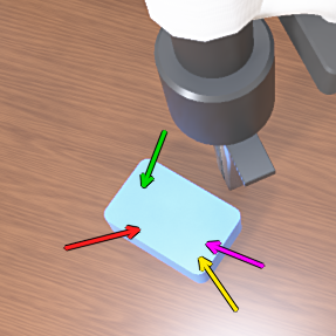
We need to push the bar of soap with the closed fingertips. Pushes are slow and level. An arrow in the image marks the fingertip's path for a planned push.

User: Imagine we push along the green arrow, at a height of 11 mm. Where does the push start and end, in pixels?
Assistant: From (164, 132) to (143, 185)

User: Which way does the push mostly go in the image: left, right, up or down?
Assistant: down

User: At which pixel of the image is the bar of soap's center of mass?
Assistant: (174, 220)

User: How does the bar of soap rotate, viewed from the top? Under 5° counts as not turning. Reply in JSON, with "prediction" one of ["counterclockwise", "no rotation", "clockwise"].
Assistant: {"prediction": "counterclockwise"}
